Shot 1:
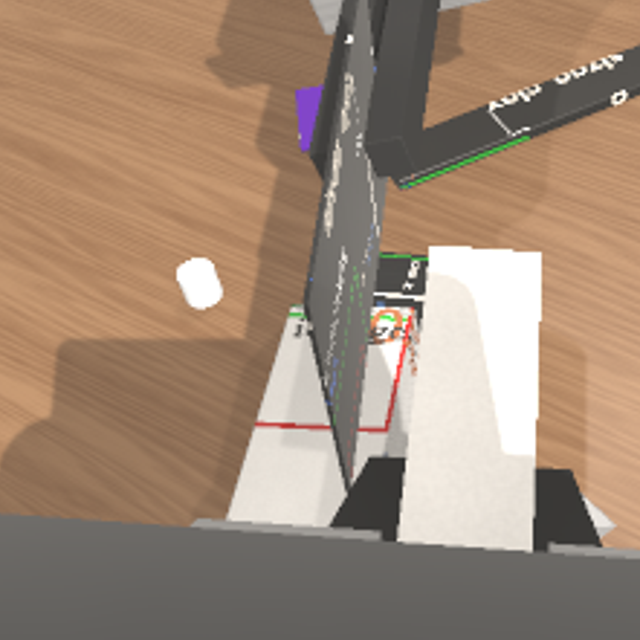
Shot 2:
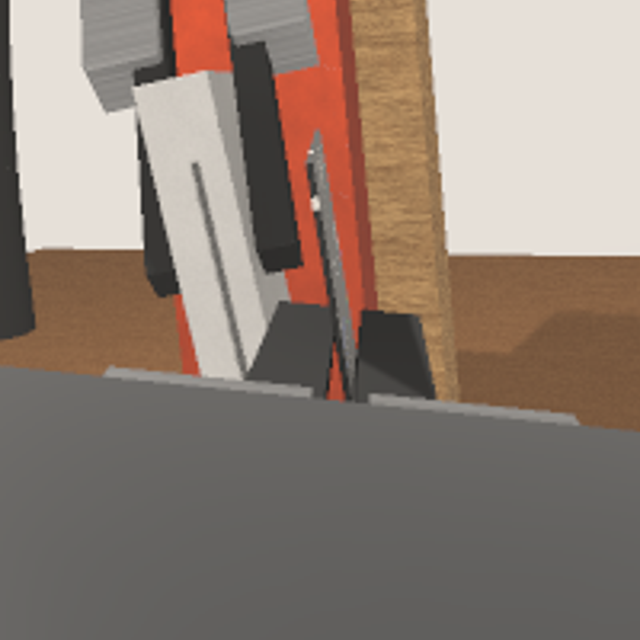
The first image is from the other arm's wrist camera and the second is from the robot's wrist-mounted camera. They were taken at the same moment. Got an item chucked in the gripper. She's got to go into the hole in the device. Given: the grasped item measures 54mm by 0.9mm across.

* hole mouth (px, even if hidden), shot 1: (466, 428)
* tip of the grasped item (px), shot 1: (329, 411)
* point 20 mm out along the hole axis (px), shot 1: (473, 335)
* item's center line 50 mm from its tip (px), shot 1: (358, 200)
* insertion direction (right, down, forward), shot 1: [-0.06, 0.82, -0.57]
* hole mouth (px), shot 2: (226, 299)
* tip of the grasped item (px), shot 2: (340, 267)
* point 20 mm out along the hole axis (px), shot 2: (213, 320)
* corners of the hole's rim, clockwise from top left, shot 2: (192, 169), (199, 167), (260, 427), (254, 428)
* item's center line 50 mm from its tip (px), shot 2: (342, 322)
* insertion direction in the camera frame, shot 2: [0.01, -0.11, 0.99]
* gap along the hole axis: 0.5 mm
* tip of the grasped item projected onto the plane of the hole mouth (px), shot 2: (340, 267)
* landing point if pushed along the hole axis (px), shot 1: (328, 413)

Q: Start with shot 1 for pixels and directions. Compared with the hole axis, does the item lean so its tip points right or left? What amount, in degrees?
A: right, 1 degree

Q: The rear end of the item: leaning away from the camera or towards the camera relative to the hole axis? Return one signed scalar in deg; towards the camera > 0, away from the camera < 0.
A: -1

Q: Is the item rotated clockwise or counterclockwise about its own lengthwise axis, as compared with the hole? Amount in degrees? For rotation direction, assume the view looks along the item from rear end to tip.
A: clockwise, 3 degrees

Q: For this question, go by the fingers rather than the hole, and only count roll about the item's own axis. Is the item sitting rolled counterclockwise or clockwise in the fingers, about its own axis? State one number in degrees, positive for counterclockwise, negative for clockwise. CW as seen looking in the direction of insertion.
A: +15

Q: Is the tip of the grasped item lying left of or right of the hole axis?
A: left

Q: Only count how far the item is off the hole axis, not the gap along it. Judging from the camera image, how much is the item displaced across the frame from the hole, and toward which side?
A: 23.0 mm toward the left

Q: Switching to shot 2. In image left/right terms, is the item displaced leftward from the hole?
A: No

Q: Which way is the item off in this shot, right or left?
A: It's off to the right.

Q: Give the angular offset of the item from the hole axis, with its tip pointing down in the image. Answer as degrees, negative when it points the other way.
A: 0
